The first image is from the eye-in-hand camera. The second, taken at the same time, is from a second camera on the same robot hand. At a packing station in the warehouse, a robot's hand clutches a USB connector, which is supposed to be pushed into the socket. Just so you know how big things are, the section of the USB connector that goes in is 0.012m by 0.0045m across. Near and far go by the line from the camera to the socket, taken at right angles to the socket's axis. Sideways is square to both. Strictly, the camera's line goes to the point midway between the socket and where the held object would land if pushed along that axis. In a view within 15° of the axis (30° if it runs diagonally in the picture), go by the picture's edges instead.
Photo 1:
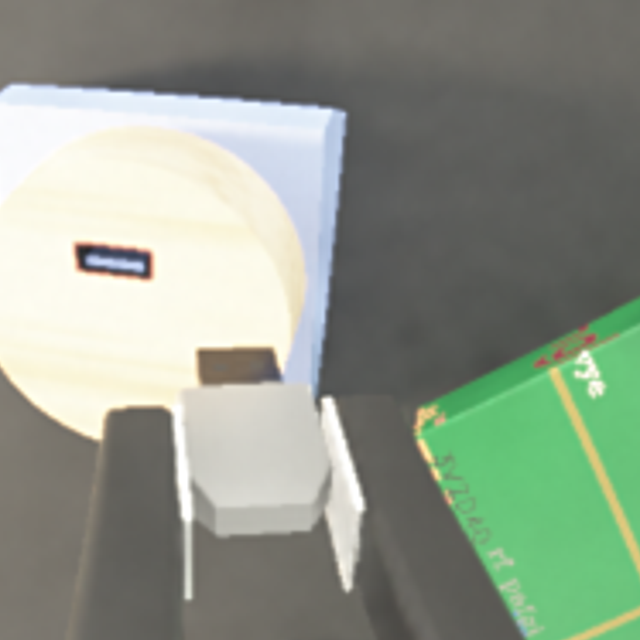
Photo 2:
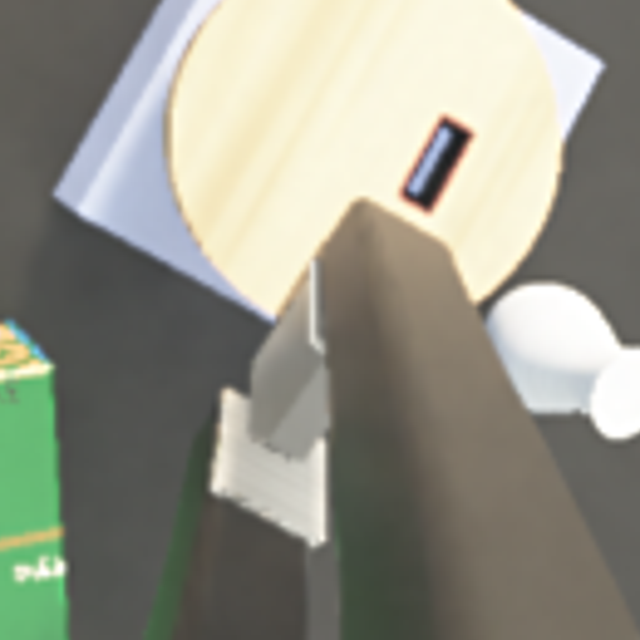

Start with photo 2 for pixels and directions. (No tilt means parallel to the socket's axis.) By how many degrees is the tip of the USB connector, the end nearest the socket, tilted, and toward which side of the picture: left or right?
9° to the right
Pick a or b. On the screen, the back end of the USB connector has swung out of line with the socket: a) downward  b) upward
a
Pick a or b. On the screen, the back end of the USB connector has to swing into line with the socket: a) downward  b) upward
b
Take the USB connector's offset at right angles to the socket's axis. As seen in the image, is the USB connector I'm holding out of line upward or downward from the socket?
downward
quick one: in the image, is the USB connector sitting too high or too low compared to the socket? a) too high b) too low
b
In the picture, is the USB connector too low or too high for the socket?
It's too low in the picture.
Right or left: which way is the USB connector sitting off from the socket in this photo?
left
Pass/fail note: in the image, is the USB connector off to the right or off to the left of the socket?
Off to the left
